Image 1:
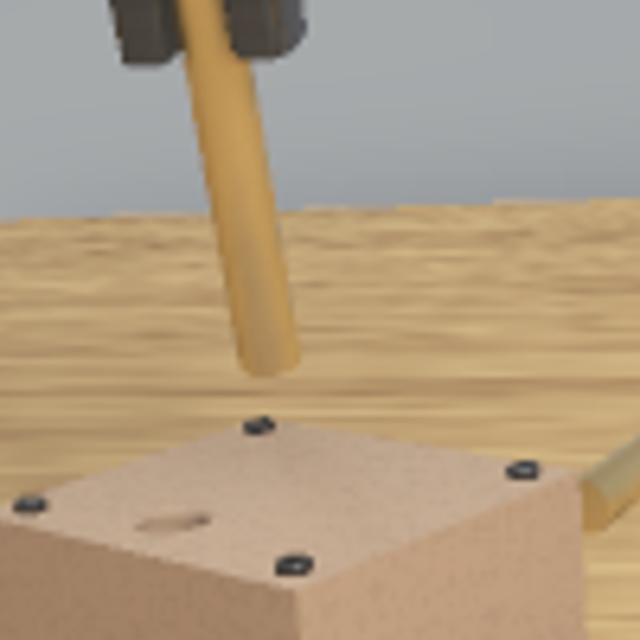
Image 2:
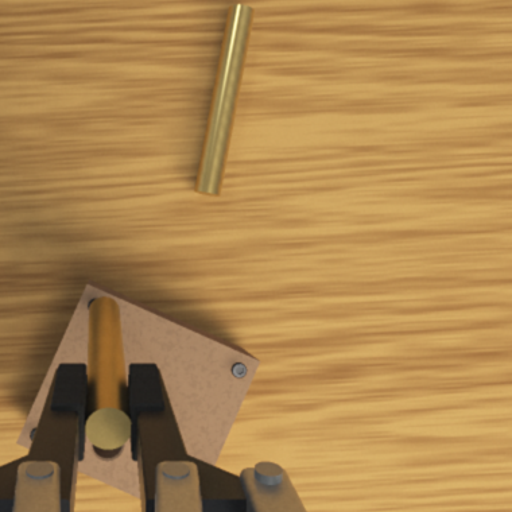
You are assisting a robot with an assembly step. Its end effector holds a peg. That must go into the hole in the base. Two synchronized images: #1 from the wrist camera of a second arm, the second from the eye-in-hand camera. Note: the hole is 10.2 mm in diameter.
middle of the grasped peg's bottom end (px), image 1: [271, 362]
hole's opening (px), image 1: [171, 520]
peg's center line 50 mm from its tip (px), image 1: [216, 55]
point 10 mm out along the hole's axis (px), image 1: [164, 450]
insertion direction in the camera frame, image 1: [0.09, 0.95, 0.29]
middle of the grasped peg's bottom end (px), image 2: [104, 311]
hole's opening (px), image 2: [107, 443]
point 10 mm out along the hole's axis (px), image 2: [107, 453]
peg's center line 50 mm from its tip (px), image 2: [107, 384]
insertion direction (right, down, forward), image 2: [0.00, 0.02, 1.00]
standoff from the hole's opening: 0.0111 m
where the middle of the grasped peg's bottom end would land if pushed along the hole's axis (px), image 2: [104, 307]
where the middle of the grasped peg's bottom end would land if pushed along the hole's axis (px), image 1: [277, 431]

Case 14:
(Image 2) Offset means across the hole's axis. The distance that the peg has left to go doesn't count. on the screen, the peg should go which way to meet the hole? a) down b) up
a

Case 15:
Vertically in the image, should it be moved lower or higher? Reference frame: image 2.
Lower

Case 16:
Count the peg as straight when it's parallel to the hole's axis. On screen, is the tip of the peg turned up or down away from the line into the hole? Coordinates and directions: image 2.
up

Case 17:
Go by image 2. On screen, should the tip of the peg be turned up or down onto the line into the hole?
down

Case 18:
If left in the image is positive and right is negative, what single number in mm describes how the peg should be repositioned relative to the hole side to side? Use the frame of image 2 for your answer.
-1.0 mm

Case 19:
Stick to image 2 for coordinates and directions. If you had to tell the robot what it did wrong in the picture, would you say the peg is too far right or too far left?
I'd say it's too far left.
